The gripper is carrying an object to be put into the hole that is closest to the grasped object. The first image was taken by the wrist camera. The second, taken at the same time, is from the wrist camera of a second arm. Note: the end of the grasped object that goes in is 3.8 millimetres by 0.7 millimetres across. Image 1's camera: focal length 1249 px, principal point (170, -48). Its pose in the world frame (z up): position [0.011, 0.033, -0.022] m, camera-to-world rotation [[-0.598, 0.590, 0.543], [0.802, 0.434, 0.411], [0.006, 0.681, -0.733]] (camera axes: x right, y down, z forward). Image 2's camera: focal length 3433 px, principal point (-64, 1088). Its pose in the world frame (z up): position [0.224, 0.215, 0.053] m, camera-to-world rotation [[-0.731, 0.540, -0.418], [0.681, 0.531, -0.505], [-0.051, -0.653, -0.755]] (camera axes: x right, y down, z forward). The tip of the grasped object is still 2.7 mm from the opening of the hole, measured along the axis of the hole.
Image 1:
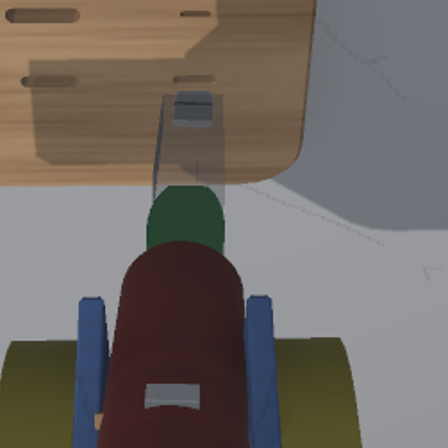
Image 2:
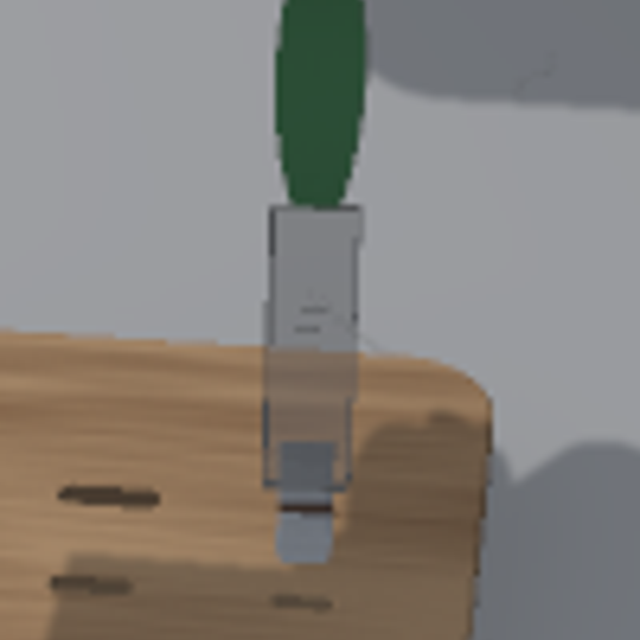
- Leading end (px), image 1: (194, 93)
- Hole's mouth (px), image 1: (195, 80)
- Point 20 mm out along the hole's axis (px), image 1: (199, 245)
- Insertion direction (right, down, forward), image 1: [-0.01, -0.68, 0.73]
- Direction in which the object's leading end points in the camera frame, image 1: [0.04, -0.23, 0.97]
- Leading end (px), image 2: (303, 562)
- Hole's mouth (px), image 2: (302, 601)
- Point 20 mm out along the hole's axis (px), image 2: (311, 368)
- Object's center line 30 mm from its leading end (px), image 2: (319, 112)
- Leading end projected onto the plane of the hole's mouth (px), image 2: (301, 591)
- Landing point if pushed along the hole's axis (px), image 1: (193, 73)
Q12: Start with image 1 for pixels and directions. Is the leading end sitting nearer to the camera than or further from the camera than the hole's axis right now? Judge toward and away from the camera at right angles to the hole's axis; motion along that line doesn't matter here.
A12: Nearer
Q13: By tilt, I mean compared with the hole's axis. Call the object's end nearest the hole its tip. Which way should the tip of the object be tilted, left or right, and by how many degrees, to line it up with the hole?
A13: Left, 2 degrees
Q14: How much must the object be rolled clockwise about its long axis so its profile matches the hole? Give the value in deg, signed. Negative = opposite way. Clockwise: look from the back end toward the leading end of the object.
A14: 0
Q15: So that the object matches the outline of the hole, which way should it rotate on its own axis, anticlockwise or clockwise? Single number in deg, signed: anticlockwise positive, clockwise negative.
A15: 0
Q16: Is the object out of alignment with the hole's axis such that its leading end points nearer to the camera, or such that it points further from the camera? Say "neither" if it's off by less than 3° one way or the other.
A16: Further
